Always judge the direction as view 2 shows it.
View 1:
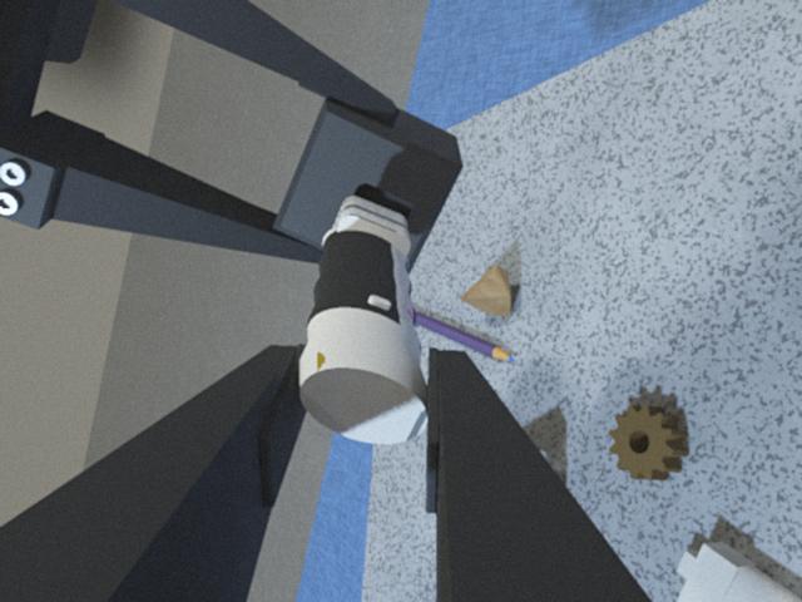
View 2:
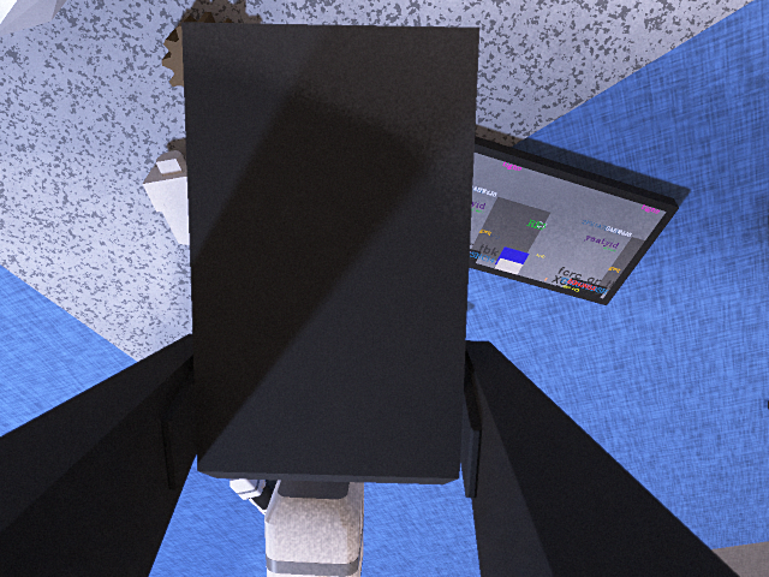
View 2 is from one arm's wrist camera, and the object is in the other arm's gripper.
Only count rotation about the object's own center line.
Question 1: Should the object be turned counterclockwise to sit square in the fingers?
no
